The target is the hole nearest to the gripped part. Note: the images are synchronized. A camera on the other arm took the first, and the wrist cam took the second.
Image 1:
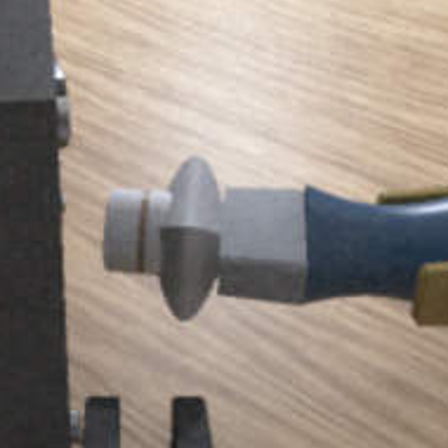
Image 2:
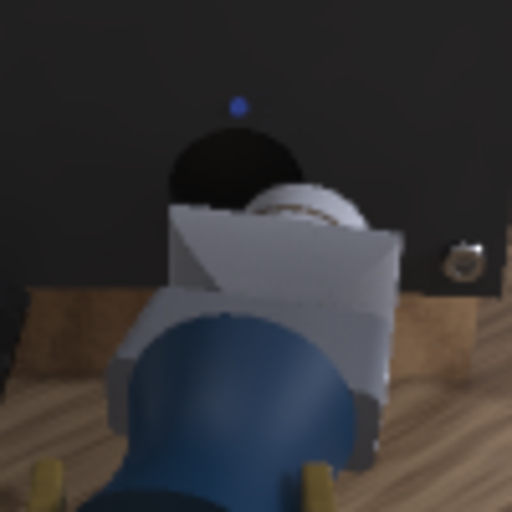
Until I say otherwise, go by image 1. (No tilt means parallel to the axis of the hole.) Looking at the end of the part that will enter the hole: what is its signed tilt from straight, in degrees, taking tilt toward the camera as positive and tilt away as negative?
-11°
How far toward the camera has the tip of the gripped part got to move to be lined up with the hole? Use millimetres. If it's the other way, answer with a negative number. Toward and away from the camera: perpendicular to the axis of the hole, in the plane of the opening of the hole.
7.5
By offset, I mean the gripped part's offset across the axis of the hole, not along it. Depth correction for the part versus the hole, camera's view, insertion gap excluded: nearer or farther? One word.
nearer
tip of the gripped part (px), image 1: (108, 229)
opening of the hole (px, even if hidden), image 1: (60, 248)
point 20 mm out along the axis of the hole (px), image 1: (170, 241)
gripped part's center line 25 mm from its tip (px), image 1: (240, 240)
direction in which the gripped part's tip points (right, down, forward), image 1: [-0.99, -0.07, 0.11]
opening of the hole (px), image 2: (236, 190)
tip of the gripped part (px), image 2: (305, 243)
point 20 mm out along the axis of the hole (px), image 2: (239, 271)
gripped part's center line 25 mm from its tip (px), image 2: (263, 354)
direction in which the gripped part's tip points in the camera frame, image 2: [0.24, -0.62, 0.75]
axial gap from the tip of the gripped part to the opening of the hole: 9.4 mm
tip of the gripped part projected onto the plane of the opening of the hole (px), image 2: (300, 206)
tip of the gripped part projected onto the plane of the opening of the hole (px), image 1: (59, 232)
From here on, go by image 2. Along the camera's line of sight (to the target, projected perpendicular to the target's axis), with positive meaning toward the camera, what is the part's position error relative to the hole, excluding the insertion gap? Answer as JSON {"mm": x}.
{"mm": -2.9}
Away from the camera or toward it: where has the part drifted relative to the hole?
Away from it
